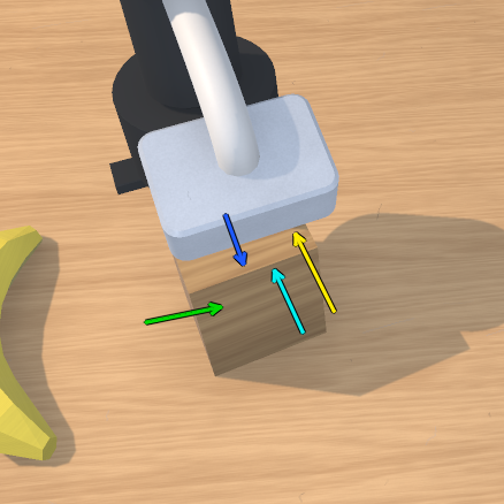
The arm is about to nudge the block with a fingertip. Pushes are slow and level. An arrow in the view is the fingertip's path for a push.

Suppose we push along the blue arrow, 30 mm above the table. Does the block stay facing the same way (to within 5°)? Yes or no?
Yes
